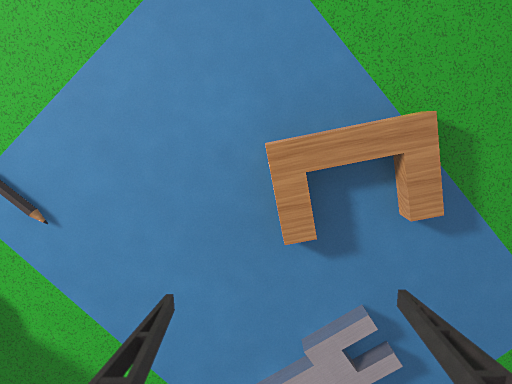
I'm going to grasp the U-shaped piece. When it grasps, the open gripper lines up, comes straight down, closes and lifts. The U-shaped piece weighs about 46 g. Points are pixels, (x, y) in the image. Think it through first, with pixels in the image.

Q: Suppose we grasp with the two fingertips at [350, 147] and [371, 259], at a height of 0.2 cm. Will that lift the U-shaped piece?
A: Way in: a finger hits the U-shaped piece at [363, 148].
Answer: No.
